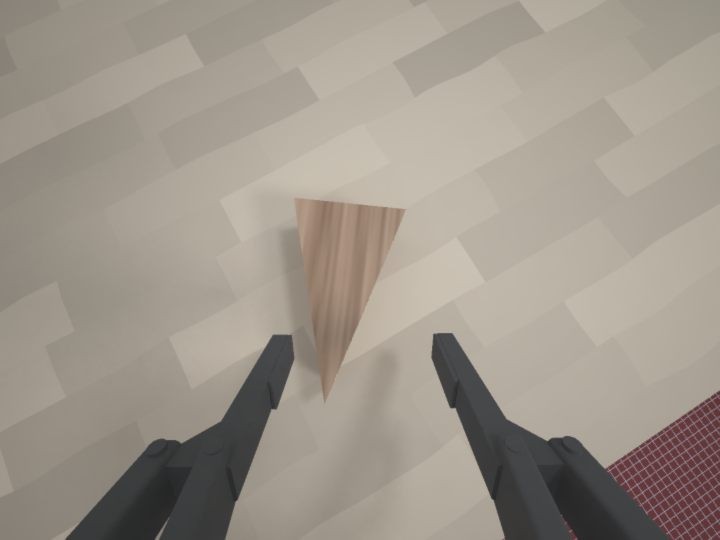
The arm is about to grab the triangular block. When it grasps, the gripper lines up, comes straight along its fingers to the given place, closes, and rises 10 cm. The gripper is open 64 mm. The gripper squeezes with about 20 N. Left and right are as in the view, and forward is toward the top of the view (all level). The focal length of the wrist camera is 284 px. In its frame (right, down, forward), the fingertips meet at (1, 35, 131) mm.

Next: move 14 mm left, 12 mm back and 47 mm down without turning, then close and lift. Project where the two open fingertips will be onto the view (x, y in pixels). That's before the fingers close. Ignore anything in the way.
(287, 359) and (391, 359)

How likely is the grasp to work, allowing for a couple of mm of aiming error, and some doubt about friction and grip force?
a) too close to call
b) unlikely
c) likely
c
